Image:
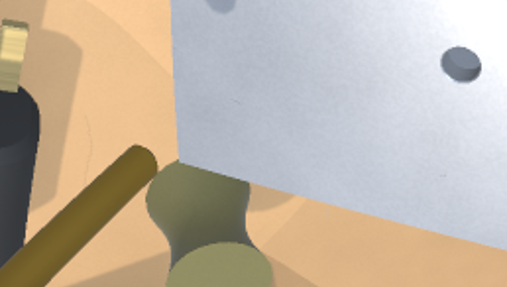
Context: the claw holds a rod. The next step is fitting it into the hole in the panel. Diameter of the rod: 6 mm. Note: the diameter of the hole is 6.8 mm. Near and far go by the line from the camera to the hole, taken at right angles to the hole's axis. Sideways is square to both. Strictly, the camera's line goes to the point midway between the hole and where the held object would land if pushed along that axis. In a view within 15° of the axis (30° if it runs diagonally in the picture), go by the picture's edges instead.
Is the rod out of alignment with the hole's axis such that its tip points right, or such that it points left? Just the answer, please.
right
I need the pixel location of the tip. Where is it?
[145, 158]
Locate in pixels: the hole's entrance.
[460, 65]
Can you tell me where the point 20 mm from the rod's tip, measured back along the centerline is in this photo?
[65, 235]
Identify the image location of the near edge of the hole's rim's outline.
[471, 52]
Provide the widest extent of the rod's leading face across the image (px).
28
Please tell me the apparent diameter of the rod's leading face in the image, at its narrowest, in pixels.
16
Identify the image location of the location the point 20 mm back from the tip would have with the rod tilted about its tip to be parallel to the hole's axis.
[79, 240]
